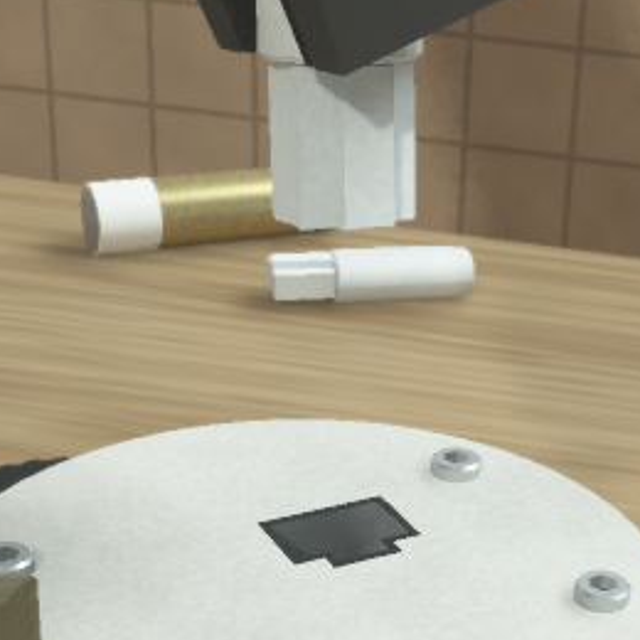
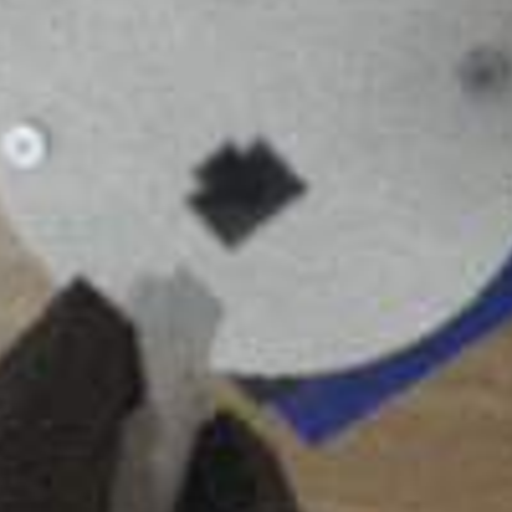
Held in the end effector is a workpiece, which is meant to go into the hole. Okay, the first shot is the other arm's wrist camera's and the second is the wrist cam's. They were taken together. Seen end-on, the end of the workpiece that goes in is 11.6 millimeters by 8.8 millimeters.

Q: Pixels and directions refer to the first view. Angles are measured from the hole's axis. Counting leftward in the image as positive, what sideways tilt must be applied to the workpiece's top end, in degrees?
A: -2°
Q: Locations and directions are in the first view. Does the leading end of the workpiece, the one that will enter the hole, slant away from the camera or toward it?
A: toward
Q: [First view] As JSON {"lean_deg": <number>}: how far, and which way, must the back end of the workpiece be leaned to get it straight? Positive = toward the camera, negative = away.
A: {"lean_deg": 9}
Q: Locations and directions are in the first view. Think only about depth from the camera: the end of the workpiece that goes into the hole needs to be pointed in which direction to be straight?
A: Away from the camera
